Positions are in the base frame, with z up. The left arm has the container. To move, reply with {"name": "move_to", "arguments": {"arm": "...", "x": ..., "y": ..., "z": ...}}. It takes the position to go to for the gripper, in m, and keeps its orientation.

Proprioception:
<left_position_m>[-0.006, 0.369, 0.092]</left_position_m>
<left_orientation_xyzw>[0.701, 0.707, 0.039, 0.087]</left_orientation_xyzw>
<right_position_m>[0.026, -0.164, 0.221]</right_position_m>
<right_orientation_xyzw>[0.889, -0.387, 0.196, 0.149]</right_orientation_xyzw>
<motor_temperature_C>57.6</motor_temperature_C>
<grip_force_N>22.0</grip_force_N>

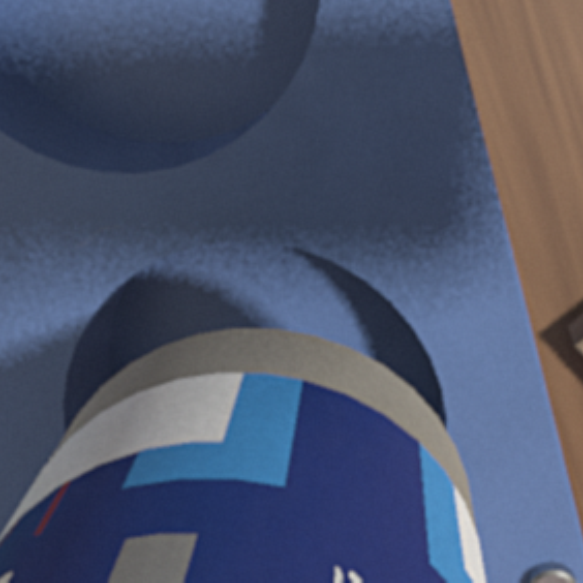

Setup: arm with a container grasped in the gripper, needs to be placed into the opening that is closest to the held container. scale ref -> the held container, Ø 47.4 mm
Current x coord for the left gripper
-0.006

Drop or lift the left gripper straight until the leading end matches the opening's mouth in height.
{"name": "move_to", "arguments": {"arm": "left", "x": -0.006, "y": 0.369, "z": 0.075}}

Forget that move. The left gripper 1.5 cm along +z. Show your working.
Now at [-0.006, 0.369, 0.092]
Move by [0.000, 0.000, 0.015]
x: -0.006 + 0.000 = -0.006
y: 0.369 + 0.000 = 0.369
z: 0.092 + 0.015 = 0.107
=> {"name": "move_to", "arguments": {"arm": "left", "x": -0.006, "y": 0.369, "z": 0.107}}
